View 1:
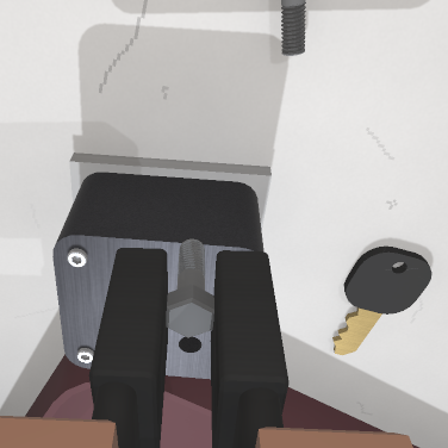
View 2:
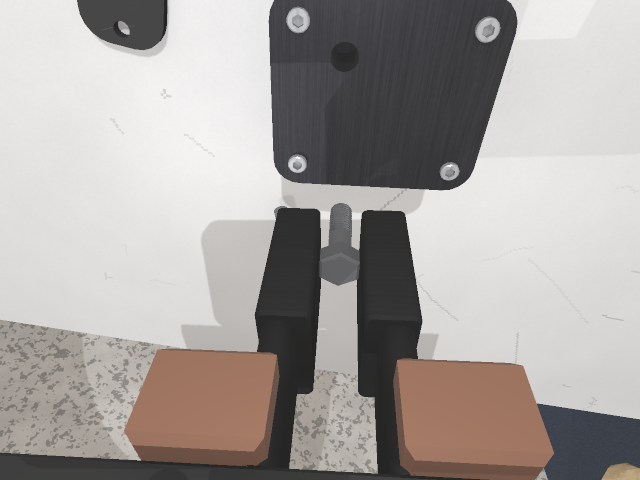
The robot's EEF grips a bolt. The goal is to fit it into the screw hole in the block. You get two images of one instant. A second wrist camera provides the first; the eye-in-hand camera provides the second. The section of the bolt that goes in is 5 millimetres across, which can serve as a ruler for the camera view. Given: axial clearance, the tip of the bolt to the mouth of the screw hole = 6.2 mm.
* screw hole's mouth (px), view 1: (190, 344)
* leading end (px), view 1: (192, 248)
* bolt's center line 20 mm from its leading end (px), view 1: (189, 320)
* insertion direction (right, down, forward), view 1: [0.08, -0.63, 0.78]
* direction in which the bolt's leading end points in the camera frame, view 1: [0.06, -0.64, 0.77]
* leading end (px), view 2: (341, 211)
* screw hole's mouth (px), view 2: (344, 57)
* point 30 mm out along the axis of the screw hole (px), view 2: (346, 127)
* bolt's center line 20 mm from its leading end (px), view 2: (339, 271)
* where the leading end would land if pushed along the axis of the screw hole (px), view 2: (340, 195)
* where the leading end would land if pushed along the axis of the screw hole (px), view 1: (193, 231)
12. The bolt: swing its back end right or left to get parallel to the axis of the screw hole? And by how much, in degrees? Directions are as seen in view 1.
left, 1°
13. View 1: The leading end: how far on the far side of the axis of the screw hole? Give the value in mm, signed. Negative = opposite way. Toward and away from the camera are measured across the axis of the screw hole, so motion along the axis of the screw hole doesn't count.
-32.2
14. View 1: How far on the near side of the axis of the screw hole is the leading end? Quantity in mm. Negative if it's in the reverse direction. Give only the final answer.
32.2
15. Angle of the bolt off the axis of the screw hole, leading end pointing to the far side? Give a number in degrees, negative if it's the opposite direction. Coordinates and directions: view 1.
-1
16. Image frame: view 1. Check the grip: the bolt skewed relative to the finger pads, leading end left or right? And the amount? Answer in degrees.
0°
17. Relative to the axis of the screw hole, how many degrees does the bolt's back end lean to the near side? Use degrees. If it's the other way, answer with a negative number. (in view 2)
1
